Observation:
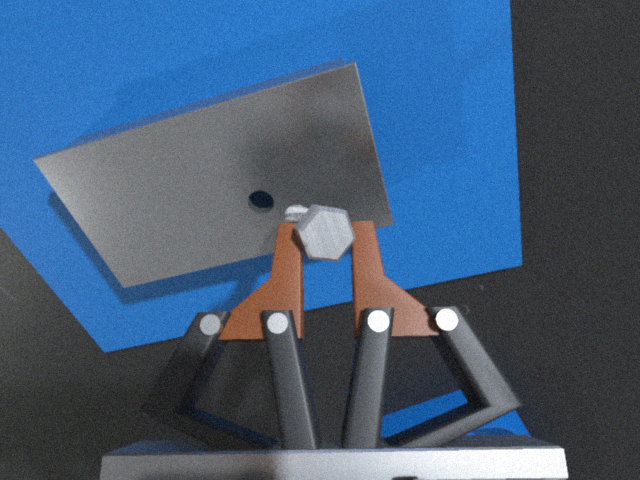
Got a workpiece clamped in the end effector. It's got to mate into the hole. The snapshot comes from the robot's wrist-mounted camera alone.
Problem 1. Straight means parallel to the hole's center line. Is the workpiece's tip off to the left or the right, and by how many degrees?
The left, 10°
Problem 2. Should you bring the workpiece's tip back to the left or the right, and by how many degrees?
The right, 10°
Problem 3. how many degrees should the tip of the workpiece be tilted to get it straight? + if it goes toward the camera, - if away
+27°
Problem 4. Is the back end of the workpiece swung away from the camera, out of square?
No
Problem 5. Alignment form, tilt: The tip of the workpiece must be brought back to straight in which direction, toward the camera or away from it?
The tip must be brought back 27° toward the camera.
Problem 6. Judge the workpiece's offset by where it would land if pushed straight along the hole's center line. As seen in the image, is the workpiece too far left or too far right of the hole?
Too far right
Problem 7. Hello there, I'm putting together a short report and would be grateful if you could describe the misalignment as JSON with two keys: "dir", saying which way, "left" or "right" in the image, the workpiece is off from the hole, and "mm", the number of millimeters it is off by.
{"dir": "right", "mm": 12}
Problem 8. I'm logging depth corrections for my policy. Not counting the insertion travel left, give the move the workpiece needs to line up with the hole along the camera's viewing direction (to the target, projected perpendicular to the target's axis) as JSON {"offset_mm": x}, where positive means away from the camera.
{"offset_mm": 4}
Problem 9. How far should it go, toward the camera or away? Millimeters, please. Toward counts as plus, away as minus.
-4 mm
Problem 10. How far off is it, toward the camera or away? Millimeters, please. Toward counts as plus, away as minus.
+4 mm
